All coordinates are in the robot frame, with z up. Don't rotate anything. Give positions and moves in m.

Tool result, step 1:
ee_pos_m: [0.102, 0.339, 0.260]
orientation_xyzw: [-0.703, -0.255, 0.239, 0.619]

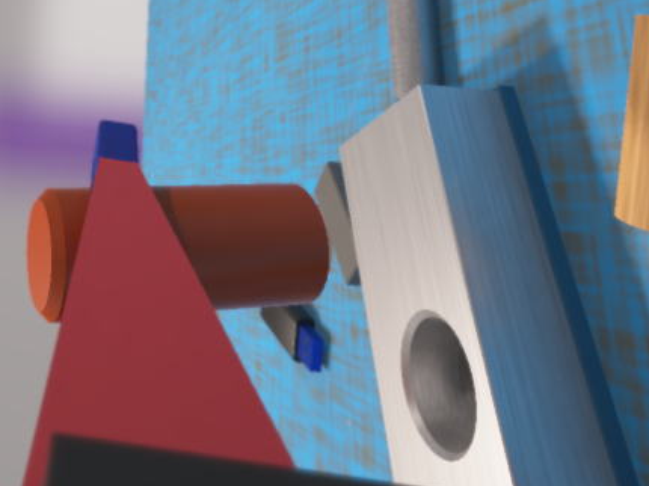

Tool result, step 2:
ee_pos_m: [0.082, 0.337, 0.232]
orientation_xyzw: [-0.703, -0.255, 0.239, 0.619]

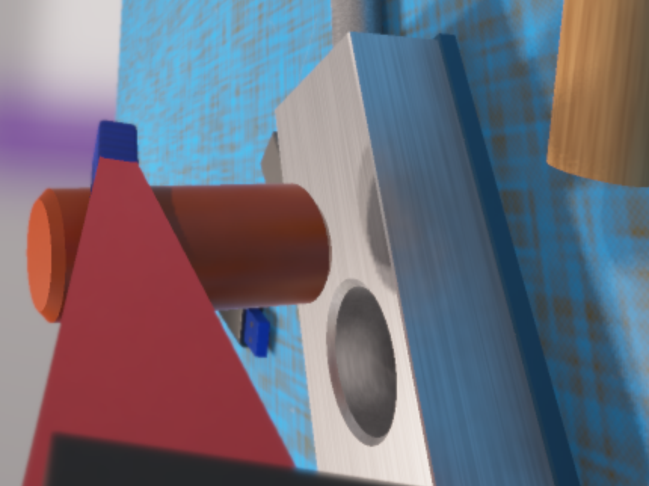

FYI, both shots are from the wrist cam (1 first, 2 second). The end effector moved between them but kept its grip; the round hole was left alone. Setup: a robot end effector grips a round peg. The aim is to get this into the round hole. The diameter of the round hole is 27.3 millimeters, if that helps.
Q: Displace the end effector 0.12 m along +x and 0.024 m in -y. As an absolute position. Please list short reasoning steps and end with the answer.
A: Now at [0.082, 0.337, 0.232]
Move by [0.120, -0.024, 0.000]
x: 0.082 + 0.120 = 0.202
y: 0.337 - 0.024 = 0.313
z: 0.232 + 0.000 = 0.232
=> [0.202, 0.313, 0.232]
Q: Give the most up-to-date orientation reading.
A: [-0.703, -0.255, 0.239, 0.619]
